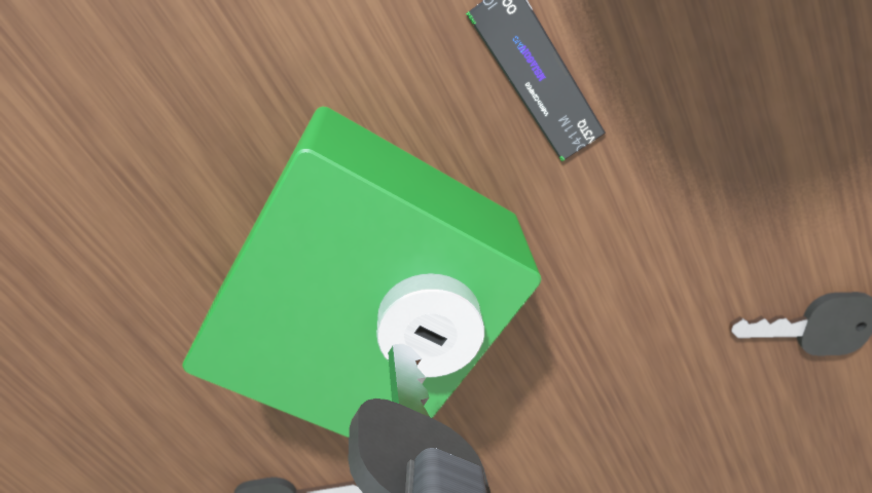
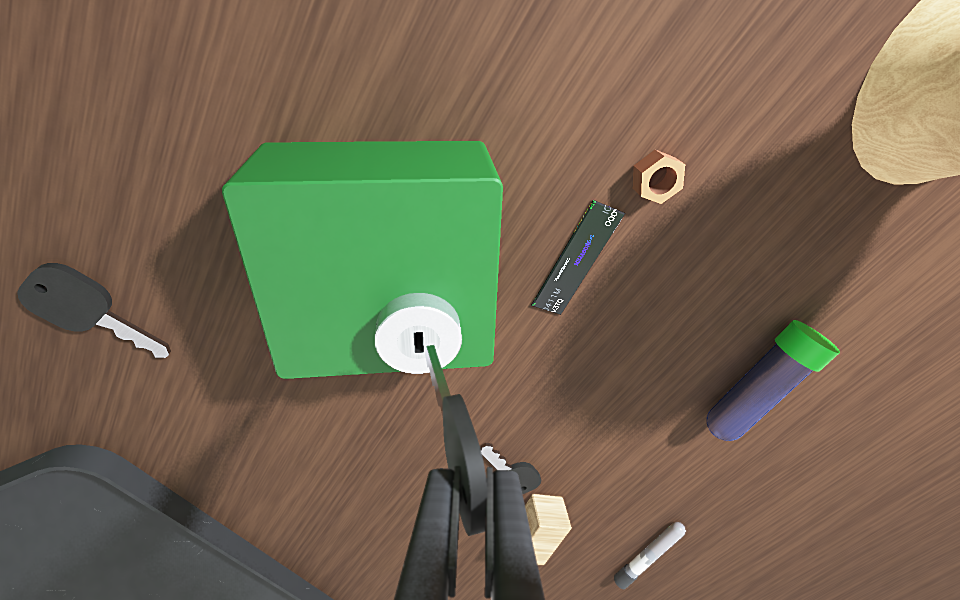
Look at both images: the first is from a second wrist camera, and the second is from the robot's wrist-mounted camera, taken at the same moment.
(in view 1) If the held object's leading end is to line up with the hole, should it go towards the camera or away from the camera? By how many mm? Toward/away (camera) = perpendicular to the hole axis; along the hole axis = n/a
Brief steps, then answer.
View 1: leading end at (404, 349), hole at (430, 335)
View 2: leading end at (428, 349), hole at (418, 342)
Let g be the gap along the axis, d the offset away from view 1's camera, and s the offset to the right in view 1
s ≈ -6.6 mm
In view 1 it looks 2.6 mm out along the axis: 0.59 g + 0.8 d + 0.03 s = 2.6
In view 2 it looks 2.8 mm across the axis (right is positive): -0.82 d + 0.58 s = 2.8
Solving: g = 15.7 mm, d = -8.1 mm
=> Away, 8.1 mm

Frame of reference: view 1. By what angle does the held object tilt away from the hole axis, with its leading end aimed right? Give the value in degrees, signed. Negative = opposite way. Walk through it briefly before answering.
Leading end at (404, 349)
30 mm back along its center line: (415, 427)
If it were straight, that would be at (405, 447)
The difference has a component of 10.8 px right
At about 5.32 px/mm, that's 10.8 / 5.32 = 2.0 mm
Its rear end leans asin(2.0 / 30) = 4° that way, so its leading end points left
=> -4

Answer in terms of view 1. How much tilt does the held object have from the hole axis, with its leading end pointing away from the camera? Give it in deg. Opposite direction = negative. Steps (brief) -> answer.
Leading end at (404, 349)
30 mm back along its center line: (415, 427)
If it were straight, that would be at (405, 447)
The difference has a component of 17.1 px towards the camera
At about 3.9 px/mm, that's 17.1 / 3.9 = 4.4 mm
Its rear end leans asin(4.4 / 30) = 8° that way, so its leading end points away from the camera
=> 8

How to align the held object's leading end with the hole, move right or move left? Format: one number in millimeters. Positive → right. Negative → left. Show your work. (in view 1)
Leading end at (404, 349), hole at (430, 335)
Gap along the axis ≈ 15.7 mm
Pushed straight in, it lands at (404, 311)
Its miss has a component of 25.5 px left
Scale that way ≈ 3.85 px/mm
Offset = 25.5 / 3.85 = 6.6 mm
=> 6.6

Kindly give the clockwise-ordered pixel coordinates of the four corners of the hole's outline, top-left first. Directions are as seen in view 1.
(419, 324), (448, 338), (441, 346), (413, 333)

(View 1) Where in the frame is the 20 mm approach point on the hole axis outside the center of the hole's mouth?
(434, 387)

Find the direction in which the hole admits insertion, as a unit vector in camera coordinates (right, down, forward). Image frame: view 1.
[-0.05, -0.47, 0.88]

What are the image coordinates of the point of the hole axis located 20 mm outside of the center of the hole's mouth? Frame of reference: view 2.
(419, 386)

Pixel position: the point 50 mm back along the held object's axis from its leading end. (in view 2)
(474, 501)

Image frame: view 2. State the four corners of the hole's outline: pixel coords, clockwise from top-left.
(413, 332), (422, 331), (424, 352), (414, 353)

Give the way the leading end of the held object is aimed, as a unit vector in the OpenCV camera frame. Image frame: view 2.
[-0.28, -0.53, 0.80]

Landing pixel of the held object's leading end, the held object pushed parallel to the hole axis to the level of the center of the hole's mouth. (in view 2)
(427, 317)
